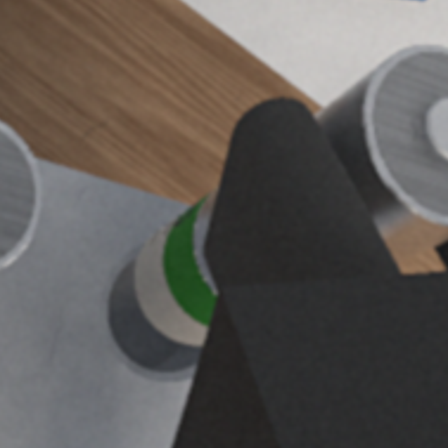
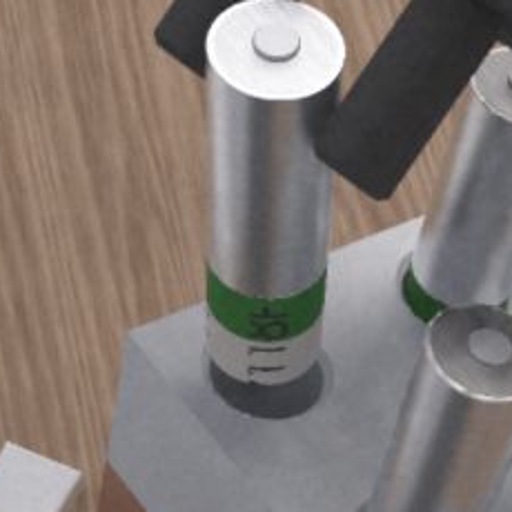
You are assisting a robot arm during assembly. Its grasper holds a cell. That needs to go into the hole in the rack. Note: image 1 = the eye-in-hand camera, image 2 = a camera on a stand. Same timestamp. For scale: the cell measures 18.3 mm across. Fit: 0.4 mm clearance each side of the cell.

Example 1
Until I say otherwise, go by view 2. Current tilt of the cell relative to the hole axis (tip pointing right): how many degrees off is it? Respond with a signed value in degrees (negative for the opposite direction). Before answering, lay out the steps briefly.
Tip at (263,339)
50 mm back along its center line: (272,124)
If it were straight, that would be at (319,105)
The difference has a component of 40.9 px left
At about 7.28 px/mm, that's 40.9 / 7.28 = 5.6 mm
Its rear end leans asin(5.6 / 50) = 6° that way, so its tip points right
Final answer: 6

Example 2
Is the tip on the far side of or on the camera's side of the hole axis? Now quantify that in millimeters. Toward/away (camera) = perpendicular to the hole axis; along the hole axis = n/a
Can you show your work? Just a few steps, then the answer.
View 2: tip at (263,339), hole at (268,368)
View 1: tip at (194,282), hole at (171,310)
Let g be the gap along the axis, d the offset away from view 2's camera, and s the offset to the right in view 2
s ≈ -1.8 mm
In view 2 it looks 4.4 mm out along the axis: 0.66 g + 0.75 d = 4.4
In view 1 it looks -3.6 mm across the axis (down is positive): 0.91 d + 0.41 s = -3.6
Solving: g = 10.2 mm, d = -3.1 mm
Final answer: camera's side, 3.1 mm

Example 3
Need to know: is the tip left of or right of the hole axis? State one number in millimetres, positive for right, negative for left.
-1.8

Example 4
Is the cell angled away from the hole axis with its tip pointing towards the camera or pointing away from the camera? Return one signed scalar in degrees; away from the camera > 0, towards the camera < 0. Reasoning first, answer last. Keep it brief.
Tip at (263,339)
50 mm back along its center line: (272,124)
If it were straight, that would be at (319,105)
The difference has a component of 27.3 px towards the camera
At about 4.83 px/mm, that's 27.3 / 4.83 = 5.7 mm
Its rear end leans asin(5.7 / 50) = 7° that way, so its tip points away from the camera
Final answer: 7

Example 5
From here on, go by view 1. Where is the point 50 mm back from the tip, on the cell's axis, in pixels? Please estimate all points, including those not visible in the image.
(371,180)

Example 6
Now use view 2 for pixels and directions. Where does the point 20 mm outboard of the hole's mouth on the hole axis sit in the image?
(288,286)

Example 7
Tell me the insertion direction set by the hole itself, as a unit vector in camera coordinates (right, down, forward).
[-0.26, 0.57, 0.78]

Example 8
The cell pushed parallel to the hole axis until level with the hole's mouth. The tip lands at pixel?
(253,379)

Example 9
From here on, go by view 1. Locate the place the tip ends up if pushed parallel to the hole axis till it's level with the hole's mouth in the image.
(171,286)
